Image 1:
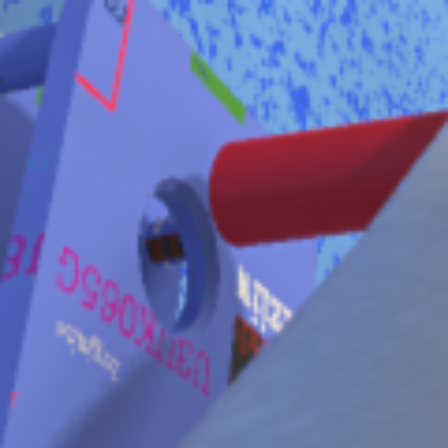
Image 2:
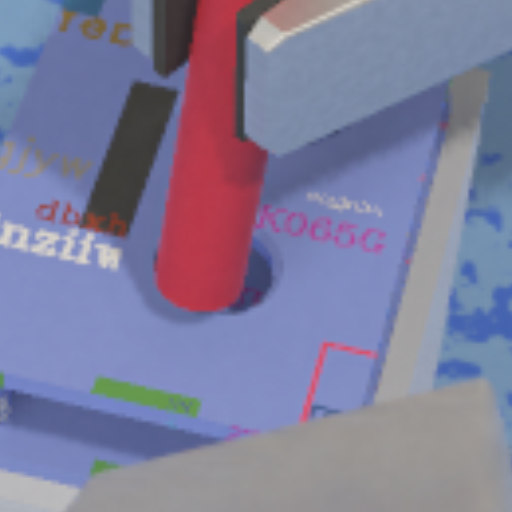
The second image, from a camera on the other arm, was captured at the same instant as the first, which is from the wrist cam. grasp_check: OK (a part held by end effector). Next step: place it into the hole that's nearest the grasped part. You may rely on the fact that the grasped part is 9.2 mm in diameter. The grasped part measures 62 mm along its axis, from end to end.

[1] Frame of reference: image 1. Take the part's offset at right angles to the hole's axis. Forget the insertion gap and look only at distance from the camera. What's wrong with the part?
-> Too far from the camera.
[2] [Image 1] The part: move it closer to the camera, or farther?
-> Closer
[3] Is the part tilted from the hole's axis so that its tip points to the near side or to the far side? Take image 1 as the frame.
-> Far side
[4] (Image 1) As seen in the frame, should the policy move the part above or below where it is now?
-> Below
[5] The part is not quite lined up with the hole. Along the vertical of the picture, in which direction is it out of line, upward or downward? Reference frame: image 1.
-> Upward
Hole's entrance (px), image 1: (181, 259)
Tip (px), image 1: (237, 193)
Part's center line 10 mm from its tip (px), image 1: (342, 179)
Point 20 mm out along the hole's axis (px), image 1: (406, 211)
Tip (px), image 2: (199, 279)
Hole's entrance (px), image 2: (218, 264)
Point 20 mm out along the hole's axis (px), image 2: (227, 141)
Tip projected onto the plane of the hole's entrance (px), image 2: (197, 303)
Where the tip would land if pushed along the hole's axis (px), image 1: (193, 203)
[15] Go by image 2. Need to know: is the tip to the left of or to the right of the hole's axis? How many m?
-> Left, 0.0019 m
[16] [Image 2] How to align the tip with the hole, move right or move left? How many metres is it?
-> Right, 0.0019 m
